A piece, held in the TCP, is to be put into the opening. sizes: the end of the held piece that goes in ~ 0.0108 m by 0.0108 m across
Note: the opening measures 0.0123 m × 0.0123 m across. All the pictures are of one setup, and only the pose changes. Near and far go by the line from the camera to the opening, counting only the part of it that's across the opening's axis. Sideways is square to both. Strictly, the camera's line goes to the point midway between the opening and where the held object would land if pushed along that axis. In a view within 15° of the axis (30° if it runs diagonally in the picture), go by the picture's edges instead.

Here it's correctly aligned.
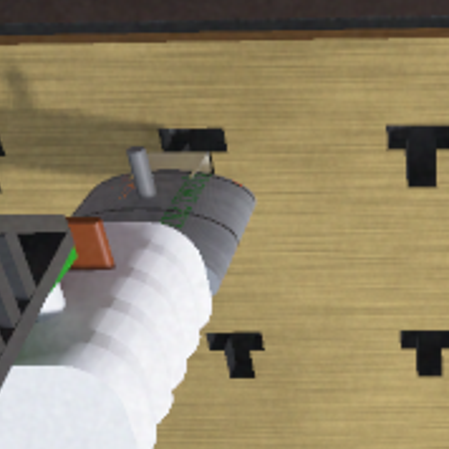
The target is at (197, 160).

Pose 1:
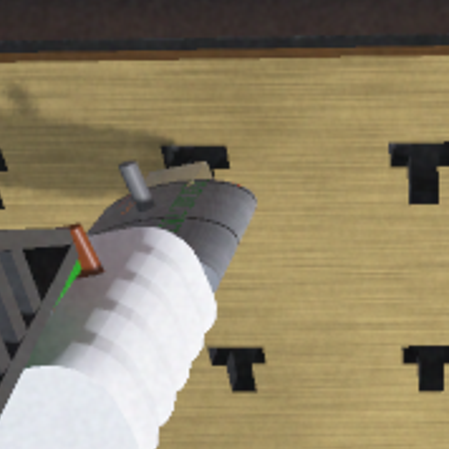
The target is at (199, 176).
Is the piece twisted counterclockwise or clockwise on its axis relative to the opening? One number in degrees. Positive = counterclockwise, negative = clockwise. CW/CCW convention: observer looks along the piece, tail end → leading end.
11
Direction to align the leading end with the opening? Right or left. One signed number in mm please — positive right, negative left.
0
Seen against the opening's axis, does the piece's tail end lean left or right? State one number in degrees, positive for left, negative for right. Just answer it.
1
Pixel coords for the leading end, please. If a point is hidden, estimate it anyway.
(190, 193)

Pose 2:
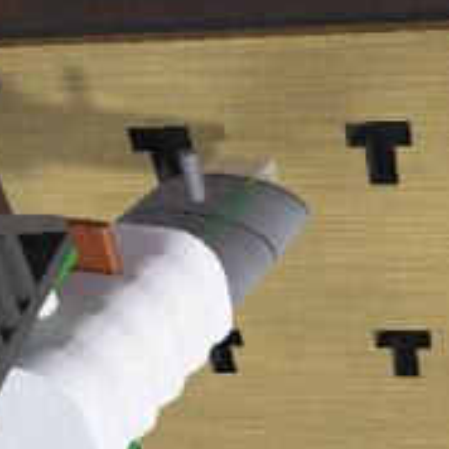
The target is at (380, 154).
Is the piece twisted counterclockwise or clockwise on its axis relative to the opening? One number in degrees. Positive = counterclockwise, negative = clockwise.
-3
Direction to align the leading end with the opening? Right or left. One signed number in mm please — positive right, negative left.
17
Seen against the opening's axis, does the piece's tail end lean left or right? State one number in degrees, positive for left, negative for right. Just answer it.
6
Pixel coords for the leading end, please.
(252, 184)

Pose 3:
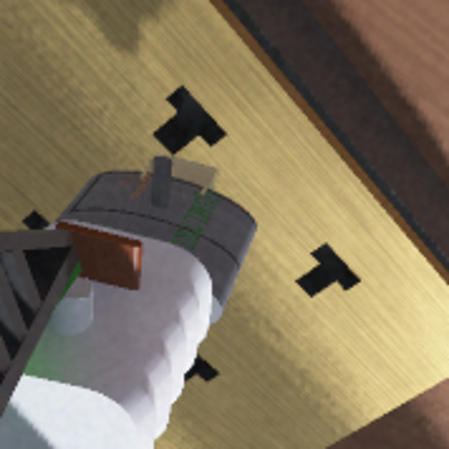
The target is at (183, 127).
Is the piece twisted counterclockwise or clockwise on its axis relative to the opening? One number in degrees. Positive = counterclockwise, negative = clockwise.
39
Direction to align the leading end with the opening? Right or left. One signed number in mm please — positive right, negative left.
-5
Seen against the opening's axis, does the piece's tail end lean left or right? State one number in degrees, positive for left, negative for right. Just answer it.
2
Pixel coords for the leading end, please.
(186, 186)

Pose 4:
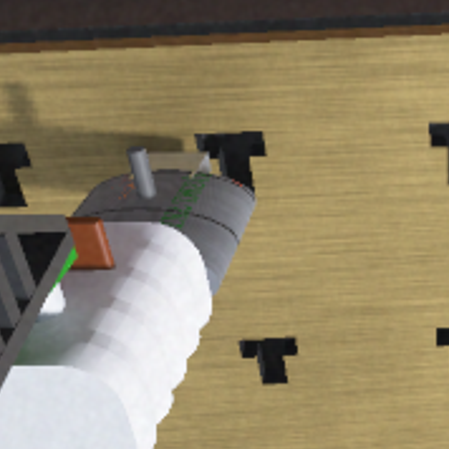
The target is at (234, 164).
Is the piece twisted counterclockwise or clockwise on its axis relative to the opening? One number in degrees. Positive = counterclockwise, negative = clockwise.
0
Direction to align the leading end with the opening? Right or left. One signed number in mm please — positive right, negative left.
7
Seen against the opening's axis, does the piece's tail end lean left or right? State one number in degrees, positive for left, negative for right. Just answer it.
5
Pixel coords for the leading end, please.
(184, 180)

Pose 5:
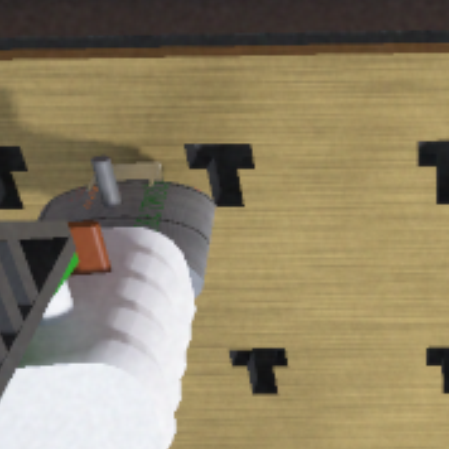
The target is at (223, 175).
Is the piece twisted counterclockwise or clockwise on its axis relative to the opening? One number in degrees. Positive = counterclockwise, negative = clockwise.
-1
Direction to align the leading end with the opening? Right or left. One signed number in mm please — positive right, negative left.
15
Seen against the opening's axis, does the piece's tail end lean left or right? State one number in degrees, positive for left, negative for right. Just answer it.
-9
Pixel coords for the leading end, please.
(136, 191)

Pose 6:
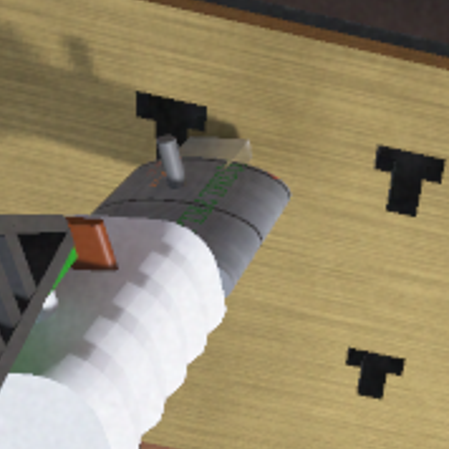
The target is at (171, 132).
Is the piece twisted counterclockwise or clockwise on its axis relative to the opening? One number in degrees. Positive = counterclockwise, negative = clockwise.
12
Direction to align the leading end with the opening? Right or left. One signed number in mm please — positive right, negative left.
-11
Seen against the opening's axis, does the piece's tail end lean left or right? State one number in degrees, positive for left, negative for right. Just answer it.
2
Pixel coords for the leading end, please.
(226, 166)

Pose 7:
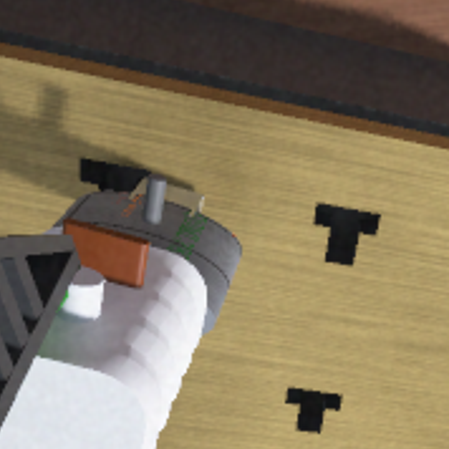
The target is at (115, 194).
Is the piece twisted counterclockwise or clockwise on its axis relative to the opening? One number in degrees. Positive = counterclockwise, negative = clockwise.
-5
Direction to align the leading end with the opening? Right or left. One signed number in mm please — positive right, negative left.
-10
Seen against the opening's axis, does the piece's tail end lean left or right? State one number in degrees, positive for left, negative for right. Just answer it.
4
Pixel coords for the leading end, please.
(170, 212)
